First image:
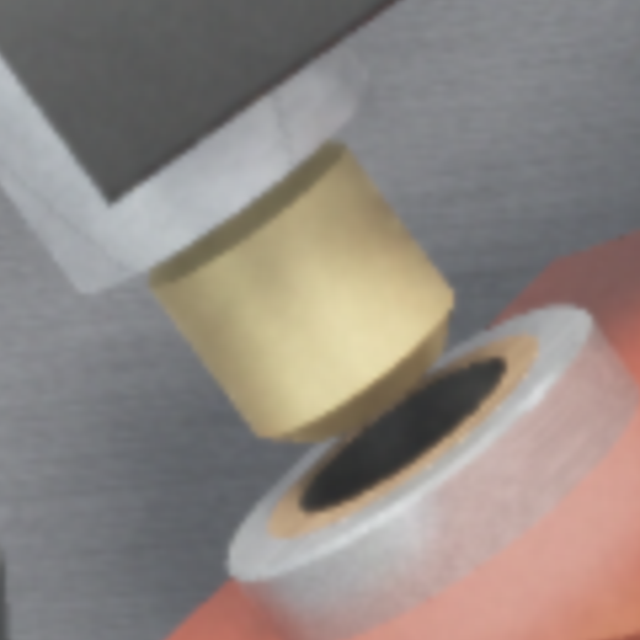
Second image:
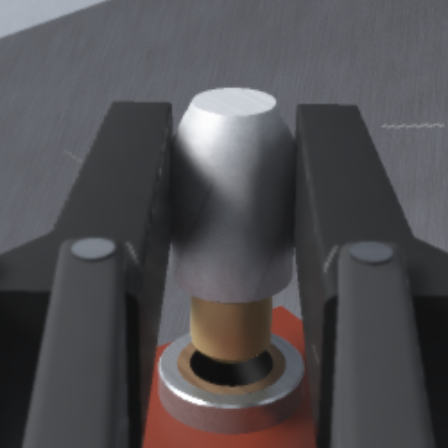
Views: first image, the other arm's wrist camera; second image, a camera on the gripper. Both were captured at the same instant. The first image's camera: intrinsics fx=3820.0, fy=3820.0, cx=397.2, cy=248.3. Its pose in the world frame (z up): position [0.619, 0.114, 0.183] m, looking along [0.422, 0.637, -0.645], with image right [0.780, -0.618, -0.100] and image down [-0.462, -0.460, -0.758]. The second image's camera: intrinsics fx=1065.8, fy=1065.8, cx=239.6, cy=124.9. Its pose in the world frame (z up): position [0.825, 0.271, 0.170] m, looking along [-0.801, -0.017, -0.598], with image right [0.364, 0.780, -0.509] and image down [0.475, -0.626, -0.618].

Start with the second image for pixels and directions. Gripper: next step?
It's lined up and straight, so slide it straight in.
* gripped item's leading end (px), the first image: (375, 391)
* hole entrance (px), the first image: (403, 435)
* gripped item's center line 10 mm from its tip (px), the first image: (268, 244)
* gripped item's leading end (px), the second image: (231, 347)
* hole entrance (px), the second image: (231, 362)
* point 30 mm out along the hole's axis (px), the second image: (233, 197)
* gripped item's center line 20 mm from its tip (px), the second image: (232, 238)
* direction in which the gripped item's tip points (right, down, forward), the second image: [-0.01, 0.94, 0.35]
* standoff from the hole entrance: 2.9 mm
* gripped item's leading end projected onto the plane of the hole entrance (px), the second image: (231, 363)
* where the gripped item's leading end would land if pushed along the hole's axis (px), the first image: (405, 434)
